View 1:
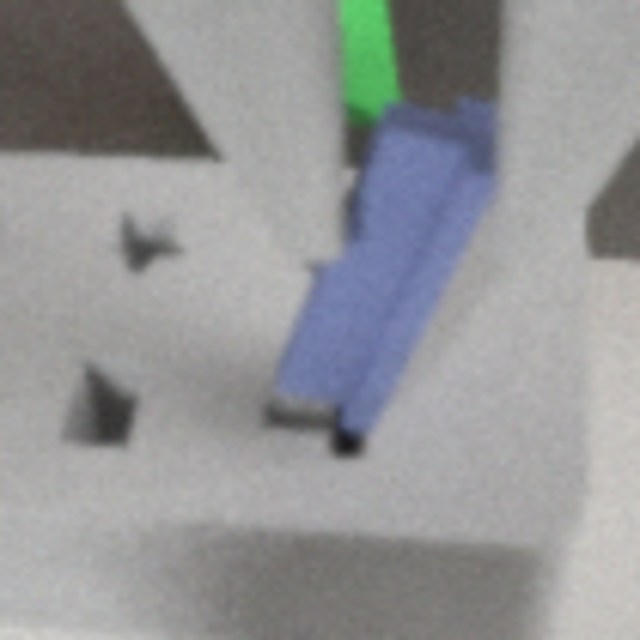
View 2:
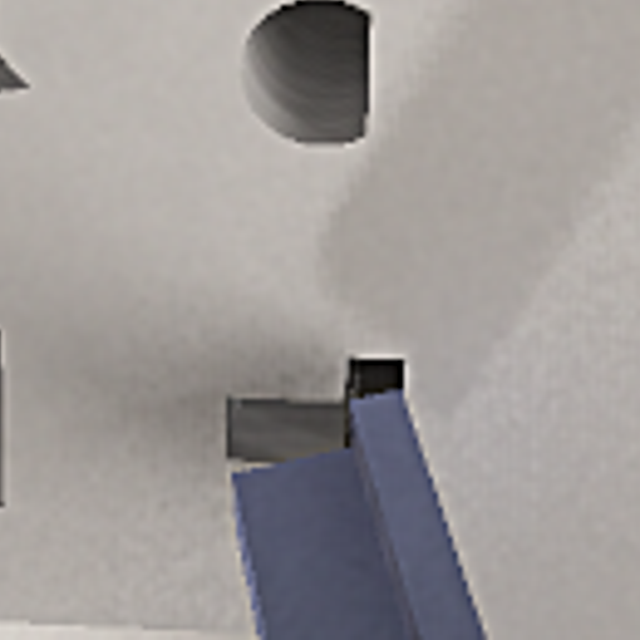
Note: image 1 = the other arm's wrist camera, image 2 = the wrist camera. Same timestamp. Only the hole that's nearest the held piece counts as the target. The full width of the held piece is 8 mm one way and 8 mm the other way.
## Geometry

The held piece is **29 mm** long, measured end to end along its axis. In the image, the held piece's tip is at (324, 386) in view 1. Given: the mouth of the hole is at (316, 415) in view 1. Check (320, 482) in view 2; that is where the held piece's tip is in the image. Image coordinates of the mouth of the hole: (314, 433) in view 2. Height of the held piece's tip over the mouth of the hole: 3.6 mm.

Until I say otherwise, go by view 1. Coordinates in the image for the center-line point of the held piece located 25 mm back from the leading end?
(424, 167)

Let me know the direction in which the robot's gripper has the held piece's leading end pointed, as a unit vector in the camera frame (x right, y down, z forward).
[-0.26, 0.60, 0.76]

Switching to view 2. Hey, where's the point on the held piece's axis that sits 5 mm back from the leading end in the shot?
(340, 557)

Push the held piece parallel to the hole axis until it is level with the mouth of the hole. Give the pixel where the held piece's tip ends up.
(329, 430)

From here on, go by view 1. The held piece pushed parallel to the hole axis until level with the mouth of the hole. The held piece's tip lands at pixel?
(325, 414)

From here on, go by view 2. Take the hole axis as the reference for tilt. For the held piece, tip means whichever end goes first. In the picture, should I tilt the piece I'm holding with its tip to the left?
No

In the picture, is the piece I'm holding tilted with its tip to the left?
Yes

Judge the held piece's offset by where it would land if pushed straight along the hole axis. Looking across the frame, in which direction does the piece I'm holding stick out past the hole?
To the right.

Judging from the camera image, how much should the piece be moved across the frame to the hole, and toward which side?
1 mm toward the left

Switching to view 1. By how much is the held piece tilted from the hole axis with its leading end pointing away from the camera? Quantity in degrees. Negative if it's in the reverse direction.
1
